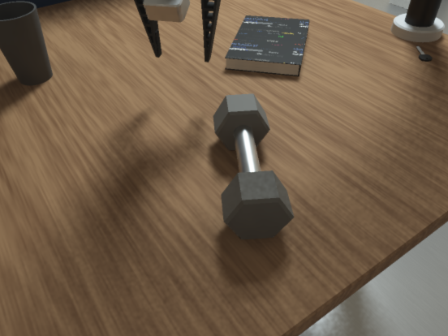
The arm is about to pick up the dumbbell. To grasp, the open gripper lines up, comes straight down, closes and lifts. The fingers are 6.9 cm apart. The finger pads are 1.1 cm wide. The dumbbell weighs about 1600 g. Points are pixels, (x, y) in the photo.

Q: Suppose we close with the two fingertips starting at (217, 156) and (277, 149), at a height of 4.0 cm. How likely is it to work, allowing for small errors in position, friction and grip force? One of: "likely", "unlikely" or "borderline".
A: unlikely
